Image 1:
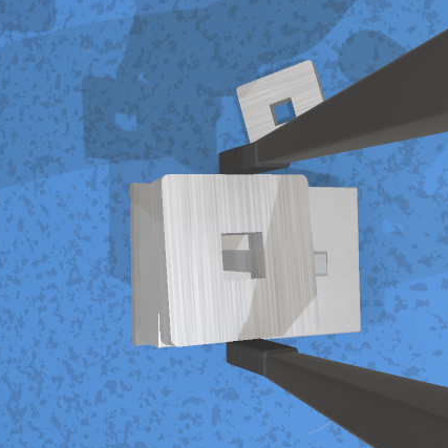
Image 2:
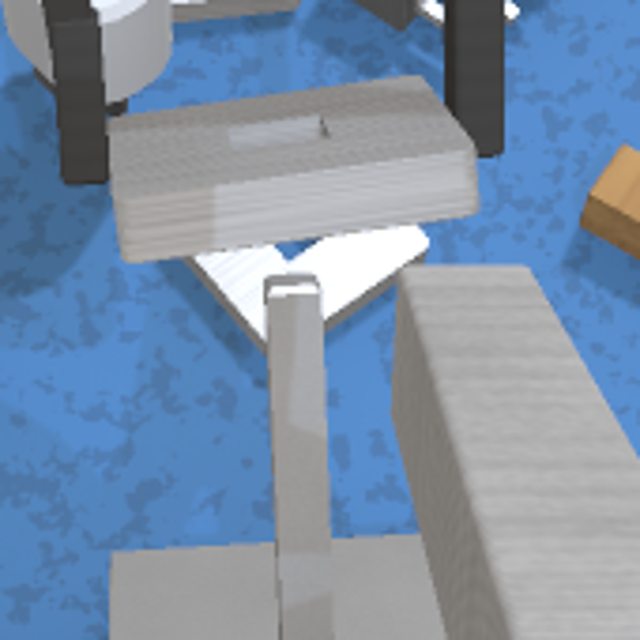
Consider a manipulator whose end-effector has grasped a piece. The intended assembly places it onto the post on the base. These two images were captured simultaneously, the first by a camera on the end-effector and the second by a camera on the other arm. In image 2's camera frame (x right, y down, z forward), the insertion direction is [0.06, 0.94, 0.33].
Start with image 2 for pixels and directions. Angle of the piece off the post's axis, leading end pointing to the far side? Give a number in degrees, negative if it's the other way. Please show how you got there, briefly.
If it were straight, the piece would be seen about 75° from end-on
It's seen about 74° from end-on
Its back end leans 75 - 74 = 1° to the near side, so its leading end points to the far side
=> +1
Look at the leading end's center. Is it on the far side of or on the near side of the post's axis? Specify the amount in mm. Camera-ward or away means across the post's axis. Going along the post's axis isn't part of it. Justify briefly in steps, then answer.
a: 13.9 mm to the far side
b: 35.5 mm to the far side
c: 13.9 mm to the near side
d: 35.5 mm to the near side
Image 2: leading end at [284, 194], post at [292, 279]
Image 1: leading end at [229, 257], post at [318, 264]
Let g be the gap along the axis, d the offset away from image 2's camera, and s the offset to the right in image 2
s ≈ -0.4 mm
In image 2 it looks 8.5 mm out along the axis: 0.96 g + 0.29 d = 8.5
In image 1 it looks -18.5 mm out along the axis: 0.56 g + 0.83 d = -18.5
Solving: g = 19.6 mm, d = -35.5 mm
=> d
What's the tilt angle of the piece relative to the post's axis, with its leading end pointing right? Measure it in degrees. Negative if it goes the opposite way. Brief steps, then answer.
Leading end at [284, 194]
10 mm back along its center line: [273, 96]
If it were straight, that would be at [280, 95]
The difference has a component of 7.5 px left
At about 10.27 px/mm, that's 7.5 / 10.27 = 0.7 mm
Its back end leans asin(0.7 / 10) = 4° that way, so its leading end points right
=> +4
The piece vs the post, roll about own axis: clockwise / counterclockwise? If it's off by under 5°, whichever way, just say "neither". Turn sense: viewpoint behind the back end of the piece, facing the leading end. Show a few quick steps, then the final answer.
Across its leading end, its midline runs from [117, 217] to [452, 170]
Matched to the post, that would run from [117, 216] to [452, 171]
So it's rolled about 1° counterclockwise
=> neither
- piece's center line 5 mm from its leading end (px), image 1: [240, 256]
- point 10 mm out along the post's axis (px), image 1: [341, 265]
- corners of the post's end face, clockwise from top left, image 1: [310, 254], [326, 254], [326, 273], [310, 273]
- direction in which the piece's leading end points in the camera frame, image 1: [-0.38, 0.12, 0.92]
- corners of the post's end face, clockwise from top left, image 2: [270, 274], [310, 272], [314, 284], [272, 286]
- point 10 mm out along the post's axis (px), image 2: [288, 197]
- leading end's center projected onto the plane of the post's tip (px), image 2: [292, 382]
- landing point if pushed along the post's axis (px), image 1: [192, 256]
